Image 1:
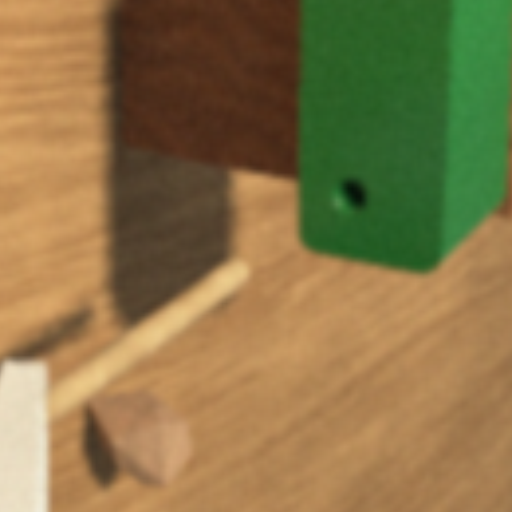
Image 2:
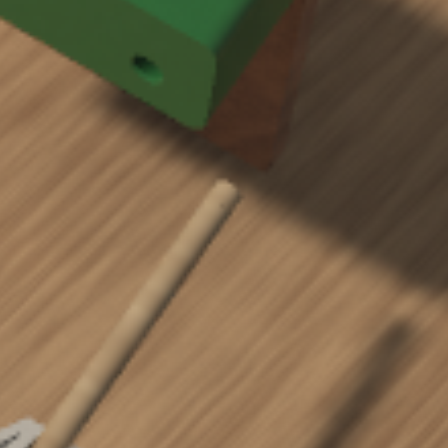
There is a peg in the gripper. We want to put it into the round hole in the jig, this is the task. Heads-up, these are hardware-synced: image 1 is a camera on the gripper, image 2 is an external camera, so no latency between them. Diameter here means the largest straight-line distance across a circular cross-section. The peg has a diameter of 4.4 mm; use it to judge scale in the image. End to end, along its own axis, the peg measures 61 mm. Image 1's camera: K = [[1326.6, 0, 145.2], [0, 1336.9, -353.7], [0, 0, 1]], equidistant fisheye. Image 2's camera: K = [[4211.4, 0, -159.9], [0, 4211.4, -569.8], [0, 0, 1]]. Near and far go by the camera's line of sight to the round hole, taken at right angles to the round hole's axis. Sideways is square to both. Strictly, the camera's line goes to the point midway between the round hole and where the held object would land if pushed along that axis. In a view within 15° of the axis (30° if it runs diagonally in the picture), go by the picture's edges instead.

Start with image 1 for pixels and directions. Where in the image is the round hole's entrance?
(350, 196)
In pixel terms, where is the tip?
(237, 271)
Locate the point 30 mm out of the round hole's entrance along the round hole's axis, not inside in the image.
(245, 273)
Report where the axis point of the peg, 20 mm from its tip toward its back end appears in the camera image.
(167, 322)
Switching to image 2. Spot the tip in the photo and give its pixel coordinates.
(229, 190)
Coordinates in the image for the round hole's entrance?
(146, 69)
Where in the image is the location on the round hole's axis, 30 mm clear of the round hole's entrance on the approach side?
(35, 224)
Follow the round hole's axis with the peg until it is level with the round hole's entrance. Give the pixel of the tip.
(230, 189)
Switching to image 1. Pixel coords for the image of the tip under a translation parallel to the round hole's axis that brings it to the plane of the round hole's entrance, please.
(237, 270)
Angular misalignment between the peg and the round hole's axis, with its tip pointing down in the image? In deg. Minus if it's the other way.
-1.0
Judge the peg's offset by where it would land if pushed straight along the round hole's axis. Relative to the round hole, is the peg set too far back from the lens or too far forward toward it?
Too far back from the lens, 24 mm.
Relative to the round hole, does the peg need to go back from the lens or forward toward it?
Forward toward the lens, 24 mm.
